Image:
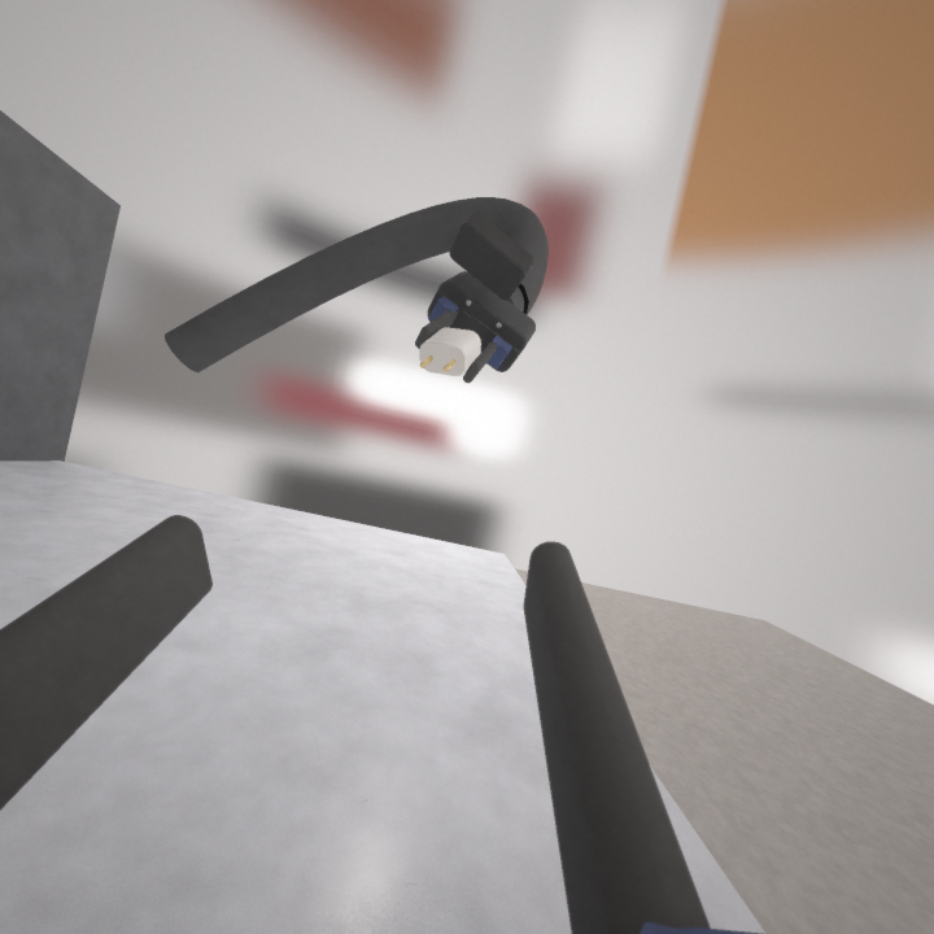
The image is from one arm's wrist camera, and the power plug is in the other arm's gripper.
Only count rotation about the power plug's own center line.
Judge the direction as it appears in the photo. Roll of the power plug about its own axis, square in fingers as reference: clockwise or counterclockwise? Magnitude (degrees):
counterclockwise, 29.4°
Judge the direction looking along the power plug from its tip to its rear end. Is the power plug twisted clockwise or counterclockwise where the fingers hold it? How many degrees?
counterclockwise, 29.4°
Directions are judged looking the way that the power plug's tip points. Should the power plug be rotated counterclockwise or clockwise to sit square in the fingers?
counterclockwise
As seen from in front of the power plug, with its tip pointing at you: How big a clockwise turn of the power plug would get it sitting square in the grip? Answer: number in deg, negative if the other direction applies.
29.4
